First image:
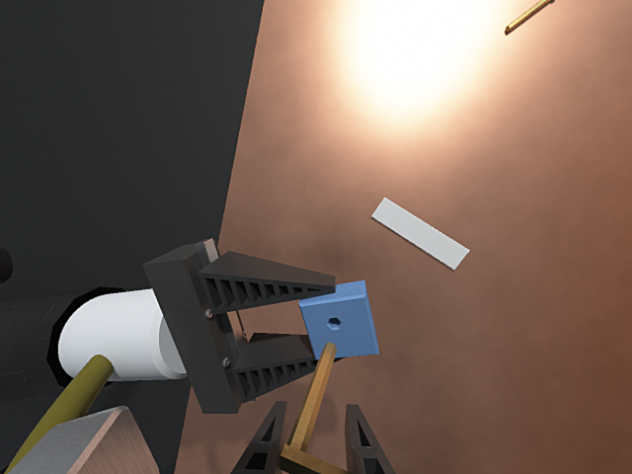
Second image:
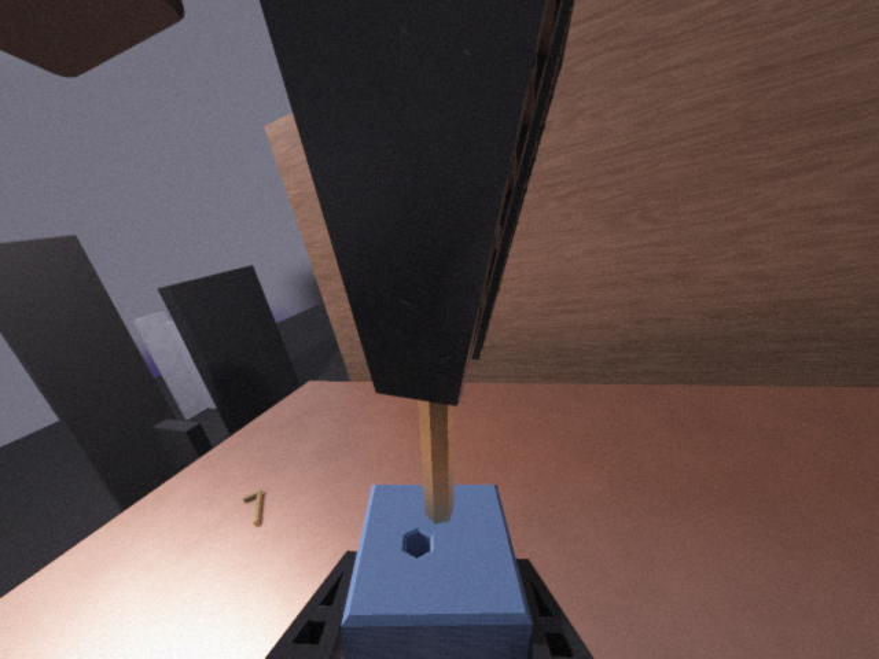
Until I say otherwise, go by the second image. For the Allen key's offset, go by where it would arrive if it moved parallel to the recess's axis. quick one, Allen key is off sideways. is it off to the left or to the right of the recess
to the right

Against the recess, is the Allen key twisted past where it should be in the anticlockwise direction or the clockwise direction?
clockwise

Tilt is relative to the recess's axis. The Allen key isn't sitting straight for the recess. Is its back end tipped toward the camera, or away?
Toward

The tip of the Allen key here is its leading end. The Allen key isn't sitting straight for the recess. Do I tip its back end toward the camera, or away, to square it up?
Away

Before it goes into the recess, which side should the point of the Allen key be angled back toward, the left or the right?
It should be angled back toward the left.

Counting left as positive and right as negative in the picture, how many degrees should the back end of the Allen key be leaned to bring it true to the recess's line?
-3°

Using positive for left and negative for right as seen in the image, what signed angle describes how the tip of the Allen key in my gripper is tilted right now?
-3°

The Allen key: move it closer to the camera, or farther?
Farther

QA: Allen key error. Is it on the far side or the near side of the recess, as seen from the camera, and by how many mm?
Near side, 1.9 mm
